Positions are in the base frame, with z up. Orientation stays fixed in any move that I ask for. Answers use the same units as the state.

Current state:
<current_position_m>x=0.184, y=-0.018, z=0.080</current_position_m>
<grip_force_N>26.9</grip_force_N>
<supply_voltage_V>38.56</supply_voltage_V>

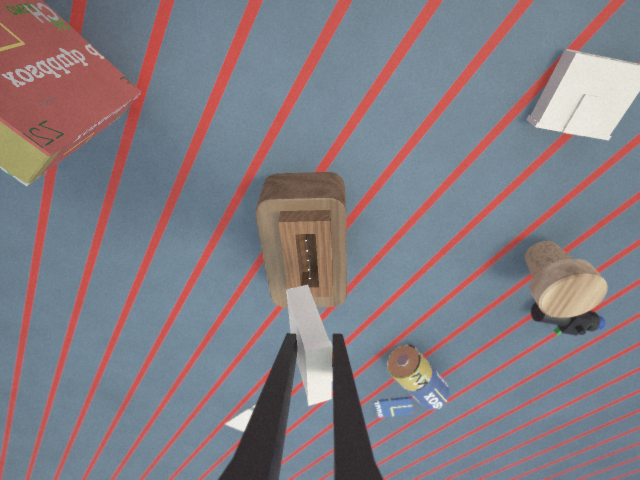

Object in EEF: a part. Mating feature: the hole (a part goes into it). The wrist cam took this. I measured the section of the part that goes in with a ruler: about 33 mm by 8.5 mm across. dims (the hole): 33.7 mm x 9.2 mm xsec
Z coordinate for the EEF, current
0.080 m
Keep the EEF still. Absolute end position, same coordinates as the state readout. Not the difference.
x=0.184, y=-0.018, z=0.080
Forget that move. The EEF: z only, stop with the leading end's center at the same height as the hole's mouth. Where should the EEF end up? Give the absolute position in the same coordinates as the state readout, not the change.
x=0.184, y=-0.018, z=0.049
